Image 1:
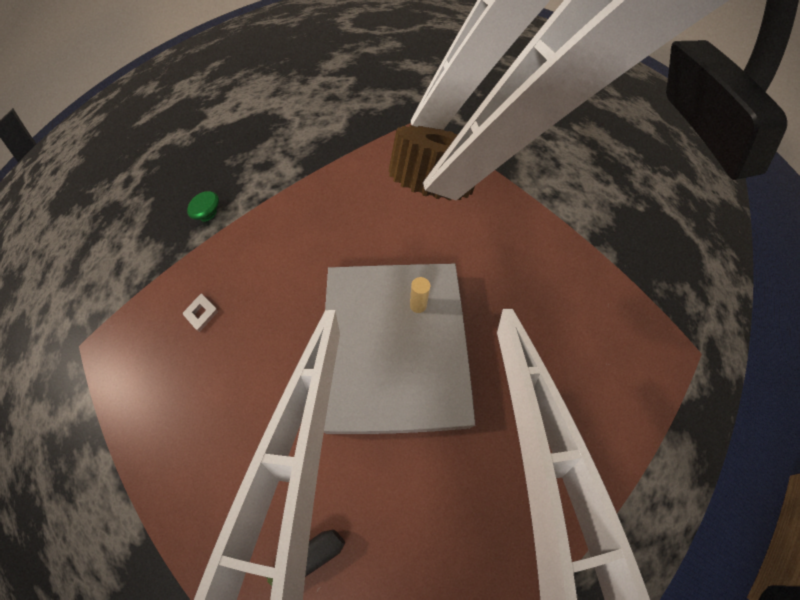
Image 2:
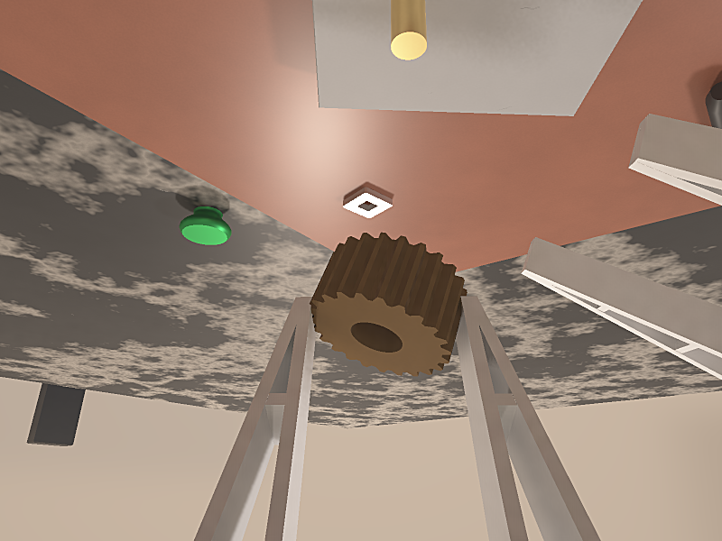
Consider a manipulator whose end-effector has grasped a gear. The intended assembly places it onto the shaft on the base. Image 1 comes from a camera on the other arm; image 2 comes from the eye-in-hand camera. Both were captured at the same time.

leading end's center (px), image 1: (431, 179)
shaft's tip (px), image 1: (420, 285)
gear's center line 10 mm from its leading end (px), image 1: (437, 155)
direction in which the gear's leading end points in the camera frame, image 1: [-0.18, 0.72, 0.66]
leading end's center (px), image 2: (397, 279)
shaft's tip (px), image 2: (408, 46)
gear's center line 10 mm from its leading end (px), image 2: (384, 314)
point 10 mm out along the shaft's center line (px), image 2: (409, 72)
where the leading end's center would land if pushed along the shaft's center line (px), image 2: (395, 46)
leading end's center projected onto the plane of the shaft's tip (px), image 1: (420, 279)

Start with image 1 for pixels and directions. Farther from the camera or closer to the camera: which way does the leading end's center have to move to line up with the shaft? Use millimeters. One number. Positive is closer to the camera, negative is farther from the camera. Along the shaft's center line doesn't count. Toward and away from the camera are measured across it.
3.7

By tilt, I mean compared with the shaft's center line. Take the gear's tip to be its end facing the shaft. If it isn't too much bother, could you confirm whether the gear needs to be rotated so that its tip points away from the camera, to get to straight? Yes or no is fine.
Yes

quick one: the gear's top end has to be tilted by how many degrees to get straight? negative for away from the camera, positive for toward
+19.7°

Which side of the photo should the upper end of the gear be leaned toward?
The left.

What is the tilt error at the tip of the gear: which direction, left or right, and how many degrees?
Left, 7.5°

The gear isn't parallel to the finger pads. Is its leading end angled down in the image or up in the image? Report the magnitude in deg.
18.4 deg down
